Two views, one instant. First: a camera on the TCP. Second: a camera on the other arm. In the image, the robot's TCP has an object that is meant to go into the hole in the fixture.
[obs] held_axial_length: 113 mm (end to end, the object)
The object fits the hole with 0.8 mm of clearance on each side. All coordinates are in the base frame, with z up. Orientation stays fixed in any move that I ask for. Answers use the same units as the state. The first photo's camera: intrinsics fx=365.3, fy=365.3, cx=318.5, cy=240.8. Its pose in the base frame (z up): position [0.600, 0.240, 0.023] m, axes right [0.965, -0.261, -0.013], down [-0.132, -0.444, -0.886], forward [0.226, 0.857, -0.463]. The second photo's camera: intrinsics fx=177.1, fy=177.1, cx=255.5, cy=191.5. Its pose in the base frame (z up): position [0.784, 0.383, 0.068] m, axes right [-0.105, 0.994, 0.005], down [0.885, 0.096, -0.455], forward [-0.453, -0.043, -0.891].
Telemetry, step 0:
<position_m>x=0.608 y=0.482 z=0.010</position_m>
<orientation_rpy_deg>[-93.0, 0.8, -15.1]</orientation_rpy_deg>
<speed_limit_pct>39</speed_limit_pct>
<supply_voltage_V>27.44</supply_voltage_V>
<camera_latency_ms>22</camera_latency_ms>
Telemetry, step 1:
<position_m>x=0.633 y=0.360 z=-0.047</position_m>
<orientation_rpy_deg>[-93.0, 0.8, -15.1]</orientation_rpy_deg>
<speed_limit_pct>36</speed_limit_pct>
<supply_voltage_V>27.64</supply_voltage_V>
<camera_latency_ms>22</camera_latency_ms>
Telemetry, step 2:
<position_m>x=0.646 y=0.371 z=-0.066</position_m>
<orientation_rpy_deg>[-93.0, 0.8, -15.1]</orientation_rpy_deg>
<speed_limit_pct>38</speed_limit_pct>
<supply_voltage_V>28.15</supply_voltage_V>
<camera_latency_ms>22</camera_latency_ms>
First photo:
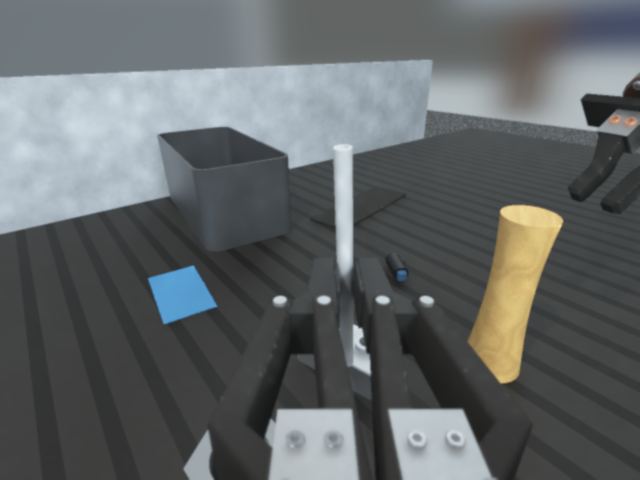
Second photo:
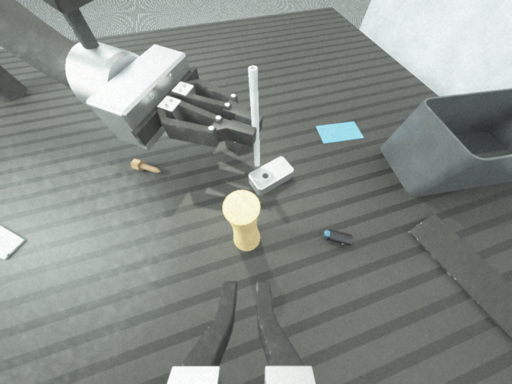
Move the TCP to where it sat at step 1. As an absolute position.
x=0.633 y=0.360 z=-0.047

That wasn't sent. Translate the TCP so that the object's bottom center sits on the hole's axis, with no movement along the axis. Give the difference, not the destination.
x=0.016 y=0.012 z=0.000

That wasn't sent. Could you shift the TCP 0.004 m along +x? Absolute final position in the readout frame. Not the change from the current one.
x=0.650 y=0.371 z=-0.066

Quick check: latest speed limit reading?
38%
